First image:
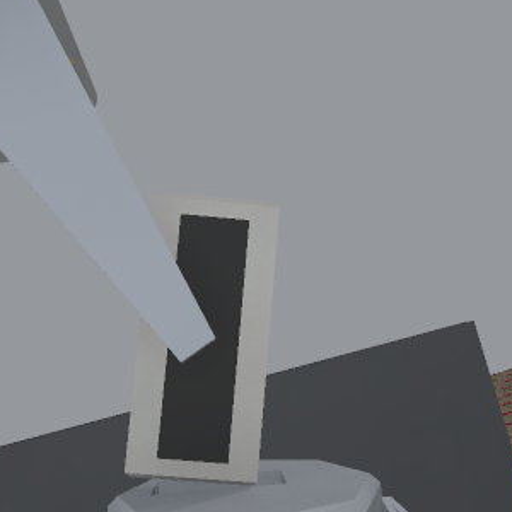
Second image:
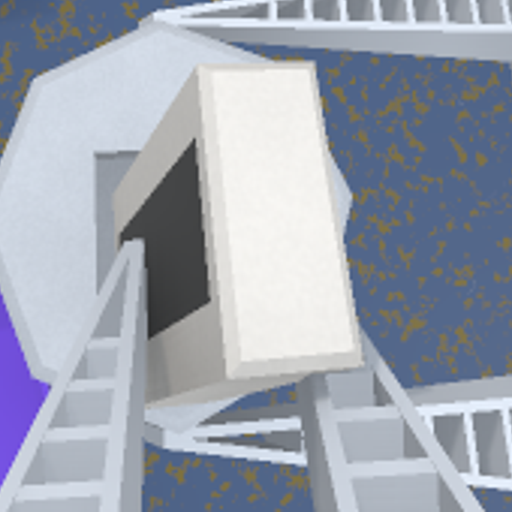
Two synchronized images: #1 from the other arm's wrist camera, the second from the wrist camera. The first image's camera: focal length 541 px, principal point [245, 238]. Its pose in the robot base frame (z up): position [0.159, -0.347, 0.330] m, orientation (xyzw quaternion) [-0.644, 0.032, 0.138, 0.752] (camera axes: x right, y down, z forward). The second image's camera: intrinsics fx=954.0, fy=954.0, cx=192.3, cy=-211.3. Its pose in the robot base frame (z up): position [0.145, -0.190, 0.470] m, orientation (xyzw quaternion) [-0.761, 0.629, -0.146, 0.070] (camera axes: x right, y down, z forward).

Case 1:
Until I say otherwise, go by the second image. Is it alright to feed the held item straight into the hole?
No. Swing the held item's back end 7° left and 9° down in the image, pivoting on its tip. Move the held item 2.7 mm left and 6.2 mm up in the image. Then push it straight in.

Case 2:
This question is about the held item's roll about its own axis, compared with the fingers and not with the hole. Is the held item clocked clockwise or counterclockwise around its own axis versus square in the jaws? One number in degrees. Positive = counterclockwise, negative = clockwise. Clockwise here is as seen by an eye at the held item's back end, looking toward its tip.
+2

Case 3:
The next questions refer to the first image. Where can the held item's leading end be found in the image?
[192, 472]

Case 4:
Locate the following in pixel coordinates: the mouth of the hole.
[219, 481]

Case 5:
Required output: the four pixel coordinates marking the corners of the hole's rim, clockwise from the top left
[158, 480], [280, 469], [286, 483], [150, 495]

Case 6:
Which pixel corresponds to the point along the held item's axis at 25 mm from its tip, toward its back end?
[201, 368]

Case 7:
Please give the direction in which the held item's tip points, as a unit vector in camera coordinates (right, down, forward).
[-0.09, 0.99, -0.08]

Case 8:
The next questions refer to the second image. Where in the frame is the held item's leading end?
[159, 294]

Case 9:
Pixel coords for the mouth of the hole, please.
[142, 251]

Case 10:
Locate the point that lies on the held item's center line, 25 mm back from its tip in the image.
[192, 268]

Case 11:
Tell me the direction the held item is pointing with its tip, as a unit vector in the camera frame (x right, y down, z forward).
[-0.21, 0.57, 0.80]

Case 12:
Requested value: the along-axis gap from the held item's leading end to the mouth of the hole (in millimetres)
3.1

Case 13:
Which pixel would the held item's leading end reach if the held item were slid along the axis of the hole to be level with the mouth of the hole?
[158, 293]

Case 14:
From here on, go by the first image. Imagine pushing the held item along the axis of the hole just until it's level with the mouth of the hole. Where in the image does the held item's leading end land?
[192, 486]

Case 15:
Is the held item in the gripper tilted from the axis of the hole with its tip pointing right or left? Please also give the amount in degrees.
9° left

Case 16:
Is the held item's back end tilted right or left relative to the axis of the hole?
Right
